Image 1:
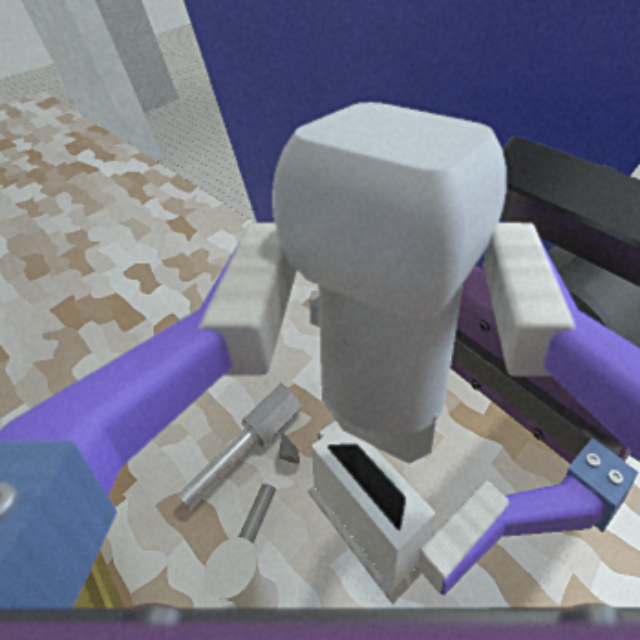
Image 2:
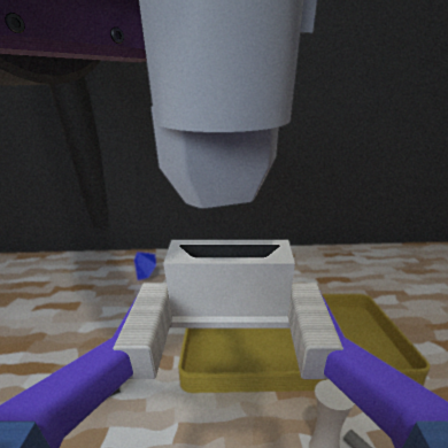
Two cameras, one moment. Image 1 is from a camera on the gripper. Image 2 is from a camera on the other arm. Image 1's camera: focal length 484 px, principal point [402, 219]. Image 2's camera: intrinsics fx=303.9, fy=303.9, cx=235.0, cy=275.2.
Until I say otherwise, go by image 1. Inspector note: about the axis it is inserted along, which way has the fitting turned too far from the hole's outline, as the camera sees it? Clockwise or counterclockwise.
counterclockwise

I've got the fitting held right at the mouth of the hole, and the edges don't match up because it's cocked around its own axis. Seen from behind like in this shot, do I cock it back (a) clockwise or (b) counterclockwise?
a

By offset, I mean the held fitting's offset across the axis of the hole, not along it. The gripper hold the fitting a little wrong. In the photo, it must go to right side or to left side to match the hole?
Left side
